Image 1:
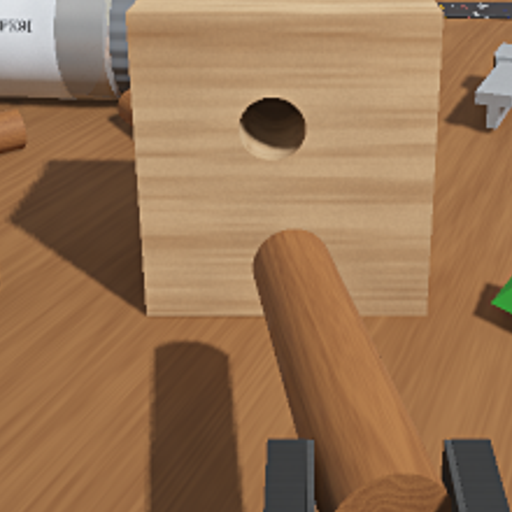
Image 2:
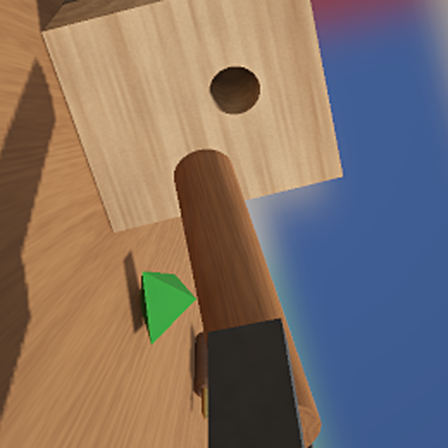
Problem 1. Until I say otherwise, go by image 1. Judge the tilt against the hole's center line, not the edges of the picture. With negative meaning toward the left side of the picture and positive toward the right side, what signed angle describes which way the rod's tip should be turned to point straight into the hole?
+10°
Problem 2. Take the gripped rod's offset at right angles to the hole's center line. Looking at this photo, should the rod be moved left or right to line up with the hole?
It should be moved left.
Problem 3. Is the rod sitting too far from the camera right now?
Yes
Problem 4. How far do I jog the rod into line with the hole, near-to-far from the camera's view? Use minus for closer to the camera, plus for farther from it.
-12.9 mm
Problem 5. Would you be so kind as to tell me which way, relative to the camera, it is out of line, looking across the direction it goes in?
Away from the camera
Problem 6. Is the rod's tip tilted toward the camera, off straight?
No.
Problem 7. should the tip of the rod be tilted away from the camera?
no
